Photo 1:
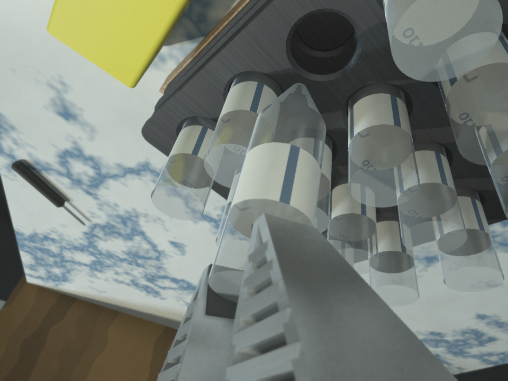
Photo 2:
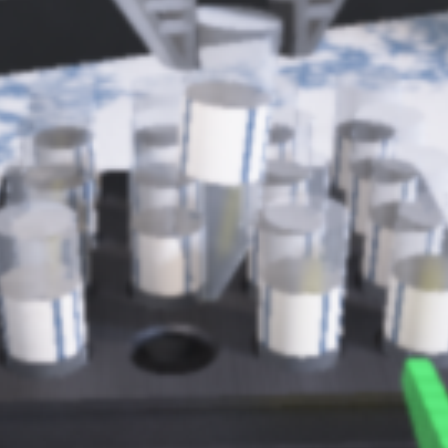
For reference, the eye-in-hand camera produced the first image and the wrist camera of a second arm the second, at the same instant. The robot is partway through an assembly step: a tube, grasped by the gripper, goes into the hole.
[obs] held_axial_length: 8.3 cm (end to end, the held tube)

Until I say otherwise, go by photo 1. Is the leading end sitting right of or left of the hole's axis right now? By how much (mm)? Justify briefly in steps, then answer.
Leading end at [299, 89], hole at [323, 47]
Gap along the axis ≈ 18.4 mm
Pushed straight in, it lands at [302, 65]
Its miss has a component of 18.0 px left
Scale that way ≈ 2.43 px/mm
Offset = 18.0 / 2.43 = 7.4 mm
=> 7.4 mm left
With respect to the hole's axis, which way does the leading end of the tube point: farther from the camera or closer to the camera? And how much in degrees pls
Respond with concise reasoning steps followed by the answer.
If it were straight, the tube would be seen about 33° from end-on
It's seen about 38° from end-on
Its rear end leans 38 - 33 = 5° farther from the camera, so its leading end points closer to the camera
=> 5° closer
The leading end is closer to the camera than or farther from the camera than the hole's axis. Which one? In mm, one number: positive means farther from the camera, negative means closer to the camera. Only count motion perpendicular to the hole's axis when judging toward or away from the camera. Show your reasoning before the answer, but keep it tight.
Photo 1: leading end at [299, 89], hole at [323, 47]
Photo 2: leading end at [207, 296], hole at [172, 348]
Let g be the gap along the axis, d the offset away from photo 1's camera, and s the offset to the right in photo 1
s ≈ -7.4 mm
In photo 1 it looks 15.5 mm out along the axis: 0.45 g + 0.89 d + 0.05 s = 15.5
In photo 2 it looks 16.0 mm out along the axis: 0.85 g + 0.38 d + 0.37 s = 16.0
Solving: g = 18.2 mm, d = 8.6 mm
=> 8.6
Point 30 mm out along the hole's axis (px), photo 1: [319, 89]
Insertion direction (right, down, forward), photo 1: [0.17, -0.75, 0.65]
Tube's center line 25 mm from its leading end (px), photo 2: [215, 220]
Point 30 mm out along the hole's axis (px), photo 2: [170, 264]
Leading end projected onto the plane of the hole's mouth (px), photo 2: [207, 346]
